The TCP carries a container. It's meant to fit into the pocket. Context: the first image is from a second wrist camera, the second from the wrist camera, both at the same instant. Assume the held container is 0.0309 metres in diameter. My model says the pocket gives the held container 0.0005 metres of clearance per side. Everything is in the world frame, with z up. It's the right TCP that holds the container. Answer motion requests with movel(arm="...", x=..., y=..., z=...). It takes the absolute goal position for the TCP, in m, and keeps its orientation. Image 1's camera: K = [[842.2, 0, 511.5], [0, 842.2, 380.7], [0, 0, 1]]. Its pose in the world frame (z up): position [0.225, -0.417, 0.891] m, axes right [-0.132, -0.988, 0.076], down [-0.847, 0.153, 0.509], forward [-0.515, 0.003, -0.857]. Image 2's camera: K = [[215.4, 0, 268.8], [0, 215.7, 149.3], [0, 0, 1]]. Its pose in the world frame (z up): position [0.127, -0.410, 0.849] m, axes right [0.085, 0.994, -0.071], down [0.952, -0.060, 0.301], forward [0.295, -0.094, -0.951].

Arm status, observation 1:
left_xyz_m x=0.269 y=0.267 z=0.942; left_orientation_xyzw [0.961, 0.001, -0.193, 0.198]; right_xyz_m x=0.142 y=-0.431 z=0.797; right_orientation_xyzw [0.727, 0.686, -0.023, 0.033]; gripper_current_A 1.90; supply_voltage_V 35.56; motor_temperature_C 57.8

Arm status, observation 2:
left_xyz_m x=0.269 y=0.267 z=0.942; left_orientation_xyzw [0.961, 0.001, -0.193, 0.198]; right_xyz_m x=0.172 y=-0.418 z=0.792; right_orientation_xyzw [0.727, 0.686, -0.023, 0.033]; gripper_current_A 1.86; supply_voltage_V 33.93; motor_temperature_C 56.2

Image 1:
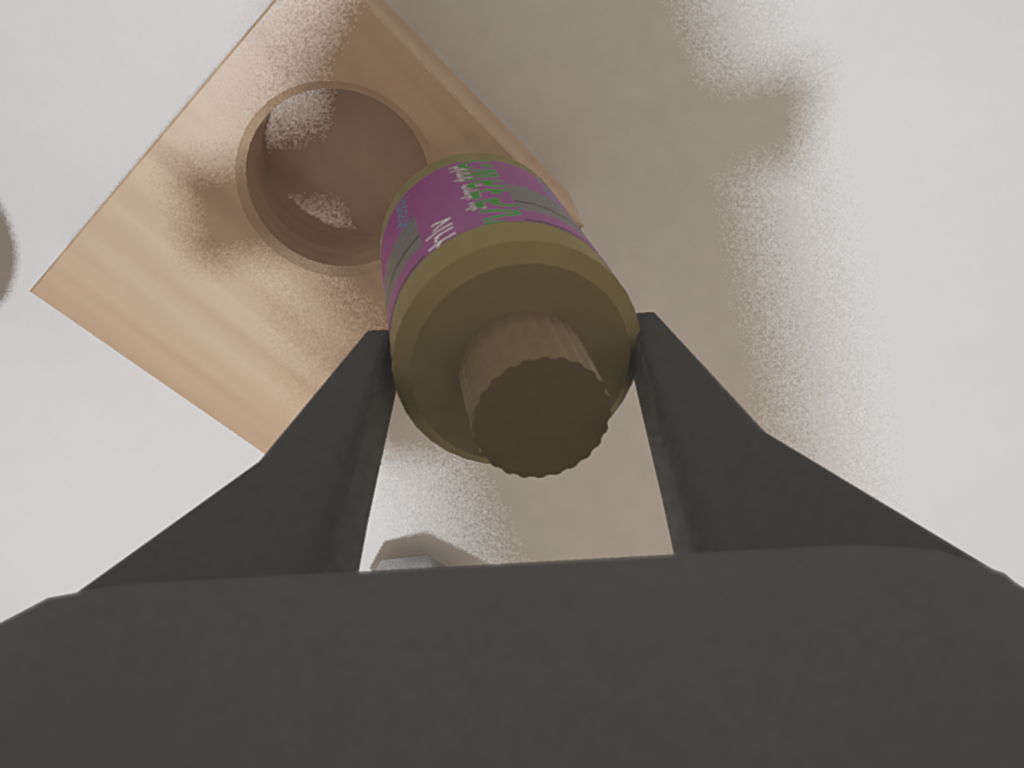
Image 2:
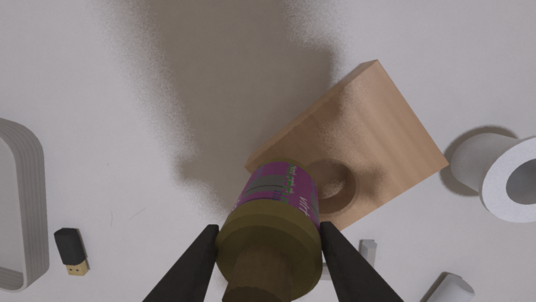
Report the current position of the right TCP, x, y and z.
x=0.172 y=-0.418 z=0.792
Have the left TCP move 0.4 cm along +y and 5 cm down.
movel(arm="left", x=0.269, y=0.271, z=0.892)
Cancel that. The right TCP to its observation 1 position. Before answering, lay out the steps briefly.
Now at x=0.172 y=-0.418 z=0.792
Move by x=-0.030 y=-0.013 z=0.005
x: 0.172 - 0.030 = 0.142
y: -0.418 - 0.013 = -0.431
z: 0.792 + 0.005 = 0.797
Answer: movel(arm="right", x=0.142, y=-0.431, z=0.797)
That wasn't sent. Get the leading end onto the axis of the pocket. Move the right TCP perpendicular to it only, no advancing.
movel(arm="right", x=0.181, y=-0.396, z=0.792)
